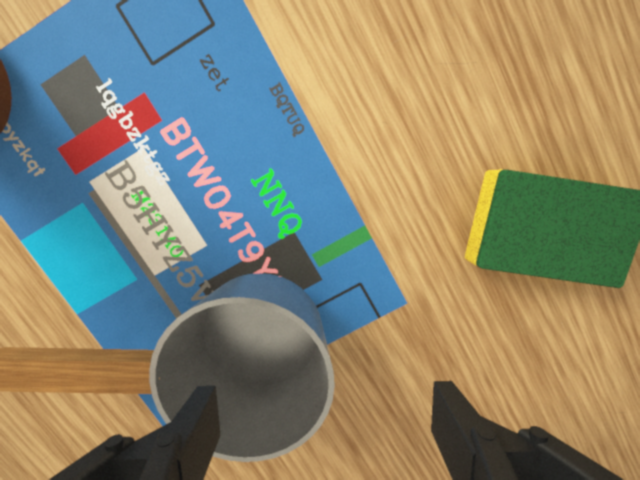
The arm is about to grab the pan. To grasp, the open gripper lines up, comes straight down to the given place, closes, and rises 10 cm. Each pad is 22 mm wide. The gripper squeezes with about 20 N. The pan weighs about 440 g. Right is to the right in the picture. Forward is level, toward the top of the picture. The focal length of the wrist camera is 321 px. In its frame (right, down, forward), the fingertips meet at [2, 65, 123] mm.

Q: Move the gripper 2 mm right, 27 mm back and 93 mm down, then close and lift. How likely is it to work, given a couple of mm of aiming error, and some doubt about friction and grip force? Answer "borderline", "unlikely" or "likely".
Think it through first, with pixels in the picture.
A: Open fingertips: [265, 348] and [385, 345]
Their height above the table: 38 mm
Way in: clear.
The fingers overlap it by 28 mm from their tips.
Width at the pads: 9 mm
Once gripped, the pads press on it about 10° from head-on.
Weight: about 440 g
Center of mass: [244, 349], 60 mm horizontally from the middle of where it's gripped
The pads can hold that.
Answer: likely

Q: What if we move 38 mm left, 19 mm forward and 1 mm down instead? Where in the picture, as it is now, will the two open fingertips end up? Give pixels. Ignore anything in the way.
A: [115, 365] and [333, 360]

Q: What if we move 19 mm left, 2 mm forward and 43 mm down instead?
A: [206, 347] and [365, 343]

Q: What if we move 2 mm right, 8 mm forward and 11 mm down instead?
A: [231, 375] and [430, 371]

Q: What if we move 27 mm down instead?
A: [236, 369] and [412, 365]

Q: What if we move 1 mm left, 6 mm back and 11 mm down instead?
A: [224, 406] and [419, 402]

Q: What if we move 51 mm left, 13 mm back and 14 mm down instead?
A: [113, 413] and [301, 409]

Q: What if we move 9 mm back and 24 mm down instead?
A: [235, 391] and [413, 388]
